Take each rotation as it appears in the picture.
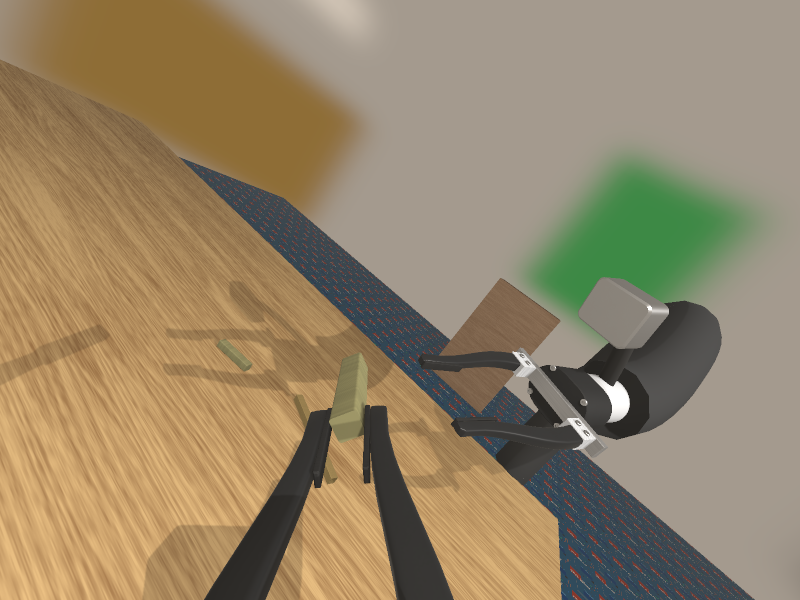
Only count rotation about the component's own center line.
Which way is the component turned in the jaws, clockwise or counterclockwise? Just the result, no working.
counterclockwise
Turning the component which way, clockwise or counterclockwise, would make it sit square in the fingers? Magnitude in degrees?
clockwise, 18°
